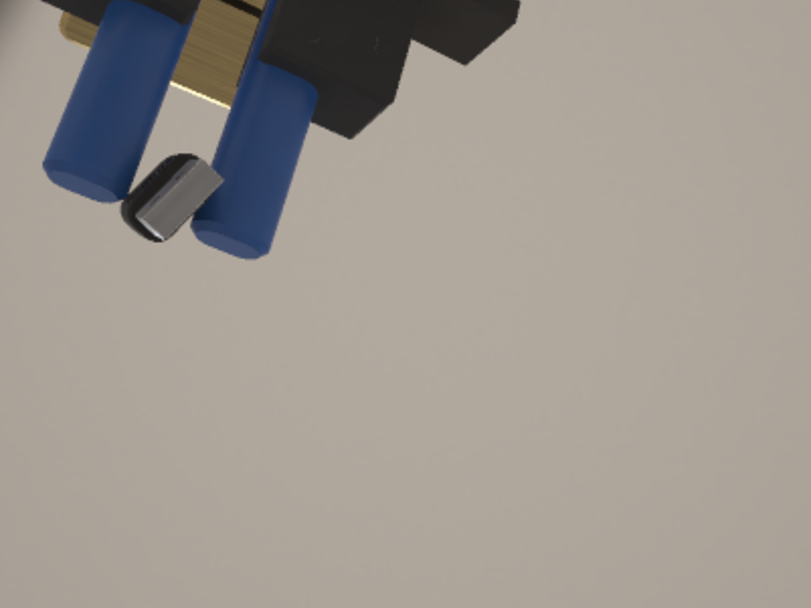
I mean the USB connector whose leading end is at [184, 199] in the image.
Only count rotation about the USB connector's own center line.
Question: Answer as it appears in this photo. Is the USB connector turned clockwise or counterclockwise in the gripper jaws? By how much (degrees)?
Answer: Clockwise, 22°
